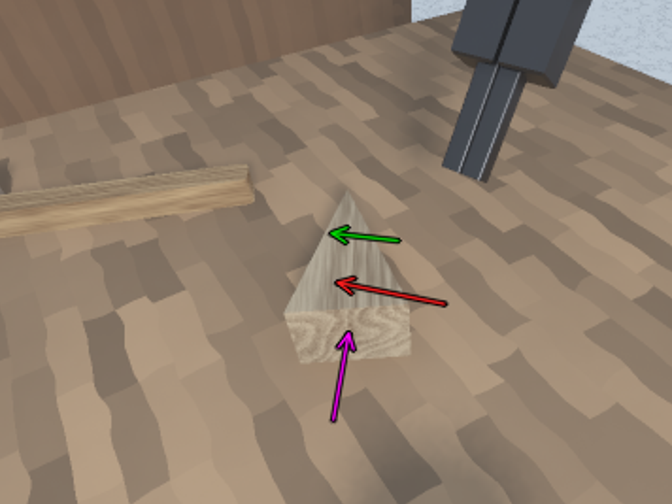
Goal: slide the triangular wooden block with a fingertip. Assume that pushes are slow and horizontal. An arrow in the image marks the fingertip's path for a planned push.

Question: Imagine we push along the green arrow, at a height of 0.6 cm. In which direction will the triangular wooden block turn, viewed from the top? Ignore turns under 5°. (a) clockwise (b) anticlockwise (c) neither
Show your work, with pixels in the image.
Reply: The push goes from (398, 240) to (331, 233).
In the image, it goes mostly left.
The center of mass is at (351, 289). Projected to the push's height, it's at (354, 306).
The push's line passes above the center of mass.
Pushing left, above the center of mass, turns it counterclockwise.
Answer: b
